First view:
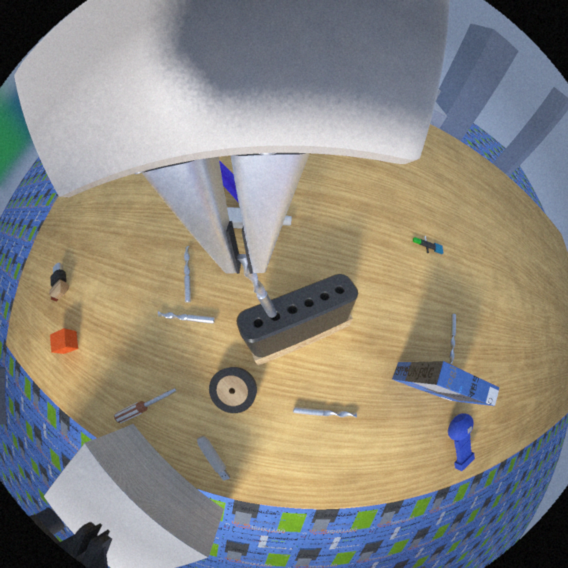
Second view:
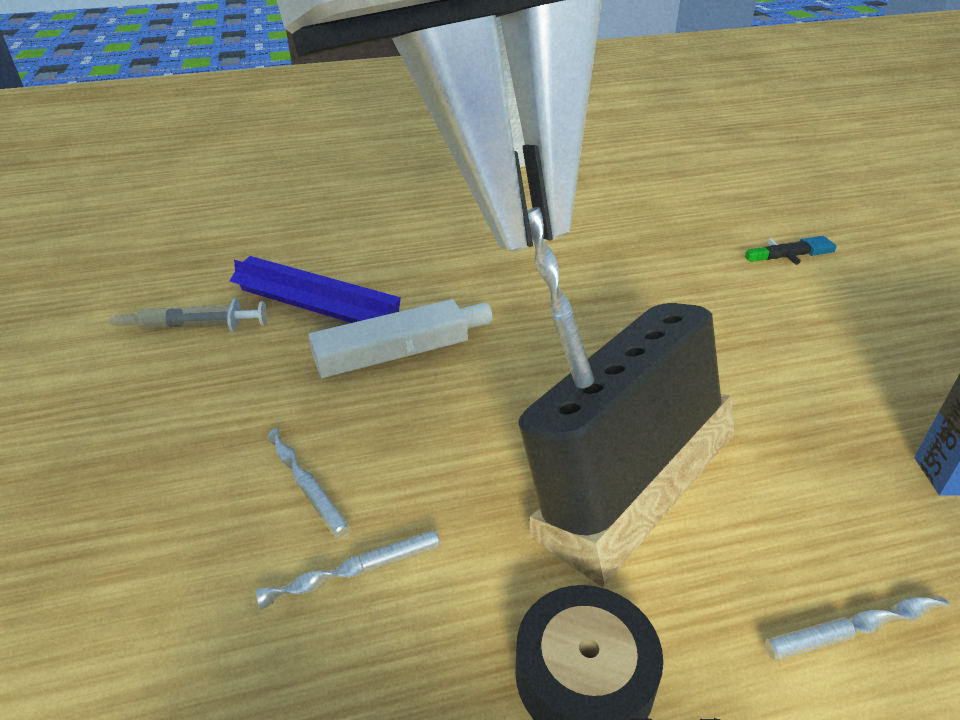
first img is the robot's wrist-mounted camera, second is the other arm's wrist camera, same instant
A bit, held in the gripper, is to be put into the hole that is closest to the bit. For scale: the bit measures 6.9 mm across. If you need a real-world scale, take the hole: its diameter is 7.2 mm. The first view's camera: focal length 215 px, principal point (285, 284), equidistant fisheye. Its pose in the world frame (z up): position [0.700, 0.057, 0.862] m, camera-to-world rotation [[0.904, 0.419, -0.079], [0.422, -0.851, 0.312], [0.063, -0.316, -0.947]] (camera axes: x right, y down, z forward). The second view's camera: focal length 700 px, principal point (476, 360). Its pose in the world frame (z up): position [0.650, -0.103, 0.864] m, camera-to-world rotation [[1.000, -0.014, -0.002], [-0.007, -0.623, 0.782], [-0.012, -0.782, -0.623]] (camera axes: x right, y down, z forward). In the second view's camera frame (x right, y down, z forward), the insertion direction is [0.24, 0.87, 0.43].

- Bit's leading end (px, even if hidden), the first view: (272, 313)
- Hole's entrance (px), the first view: (275, 315)
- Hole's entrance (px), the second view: (592, 387)
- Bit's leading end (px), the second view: (585, 383)
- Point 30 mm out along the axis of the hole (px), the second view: (577, 310)
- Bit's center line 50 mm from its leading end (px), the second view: (544, 258)
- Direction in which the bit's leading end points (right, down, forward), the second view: [0.33, 0.81, 0.49]
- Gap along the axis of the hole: 2.1 mm
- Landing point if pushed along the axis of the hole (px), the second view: (586, 388)
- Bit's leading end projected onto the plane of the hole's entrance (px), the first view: (272, 314)

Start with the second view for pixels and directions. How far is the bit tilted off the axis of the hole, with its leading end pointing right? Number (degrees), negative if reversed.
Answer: 5

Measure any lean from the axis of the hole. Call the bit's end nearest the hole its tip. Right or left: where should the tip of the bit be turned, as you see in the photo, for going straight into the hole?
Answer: left

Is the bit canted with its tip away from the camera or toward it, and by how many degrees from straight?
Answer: Tip away from the camera, 5°

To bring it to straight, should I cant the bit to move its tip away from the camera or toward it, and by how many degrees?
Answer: Tip toward the camera, 5°
